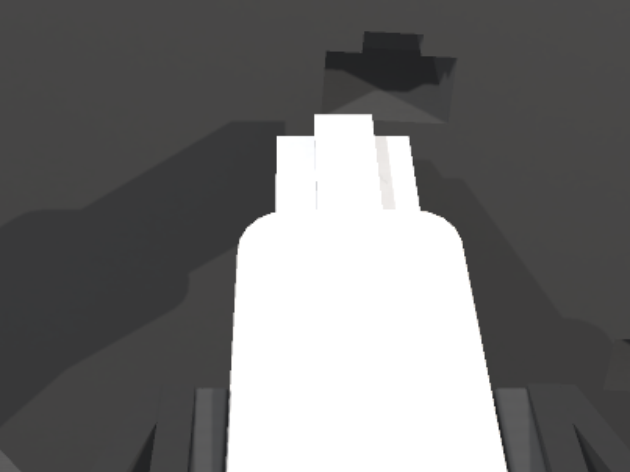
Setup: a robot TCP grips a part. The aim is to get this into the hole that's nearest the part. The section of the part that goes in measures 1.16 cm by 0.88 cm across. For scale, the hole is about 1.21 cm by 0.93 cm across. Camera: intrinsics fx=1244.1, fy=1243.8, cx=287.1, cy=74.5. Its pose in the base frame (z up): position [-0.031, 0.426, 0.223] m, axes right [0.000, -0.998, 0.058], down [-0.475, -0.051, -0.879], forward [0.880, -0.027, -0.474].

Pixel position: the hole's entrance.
(388, 88)
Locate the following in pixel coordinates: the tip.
(341, 165)
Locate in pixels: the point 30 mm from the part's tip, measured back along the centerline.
(358, 411)
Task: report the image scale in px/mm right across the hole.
10.8
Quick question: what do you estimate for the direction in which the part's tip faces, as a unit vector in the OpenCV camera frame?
[0.00, -0.50, 0.86]
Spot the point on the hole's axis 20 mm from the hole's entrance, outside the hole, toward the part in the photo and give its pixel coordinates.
(406, 210)
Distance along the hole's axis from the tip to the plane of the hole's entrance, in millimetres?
7 mm
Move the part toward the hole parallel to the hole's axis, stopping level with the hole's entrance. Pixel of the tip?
(338, 126)
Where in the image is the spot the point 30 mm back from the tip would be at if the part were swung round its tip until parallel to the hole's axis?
(358, 401)
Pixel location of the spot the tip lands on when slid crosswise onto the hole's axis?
(393, 125)
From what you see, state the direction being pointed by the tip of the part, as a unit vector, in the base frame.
[1.00, 0.00, 0.03]
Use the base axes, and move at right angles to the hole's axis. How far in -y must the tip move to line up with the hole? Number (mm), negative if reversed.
4
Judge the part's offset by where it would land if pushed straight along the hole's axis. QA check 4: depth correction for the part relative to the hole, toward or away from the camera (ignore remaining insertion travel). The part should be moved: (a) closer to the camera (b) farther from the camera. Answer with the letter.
a
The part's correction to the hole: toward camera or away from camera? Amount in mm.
Toward camera, 4 mm.
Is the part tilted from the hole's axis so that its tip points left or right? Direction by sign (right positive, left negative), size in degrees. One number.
0
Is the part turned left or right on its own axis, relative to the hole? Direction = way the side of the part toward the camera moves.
left
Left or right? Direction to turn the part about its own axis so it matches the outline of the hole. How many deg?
right, 3°
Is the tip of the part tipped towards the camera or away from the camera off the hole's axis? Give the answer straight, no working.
towards
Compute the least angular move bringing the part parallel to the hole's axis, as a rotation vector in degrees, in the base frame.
[0, 2, 0]
